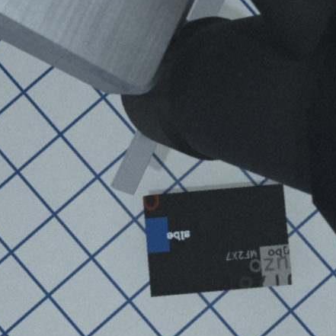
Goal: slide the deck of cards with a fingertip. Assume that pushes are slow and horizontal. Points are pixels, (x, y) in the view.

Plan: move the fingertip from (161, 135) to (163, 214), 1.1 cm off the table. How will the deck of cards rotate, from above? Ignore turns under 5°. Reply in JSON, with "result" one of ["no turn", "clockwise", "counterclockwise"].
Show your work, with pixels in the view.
In the view, it goes mostly down.
The center of mass is at (217, 237).
The push's line passes left of the center of mass.
Pushing down, left of the center of mass, turns it counterclockwise.
Answer: {"result": "counterclockwise"}
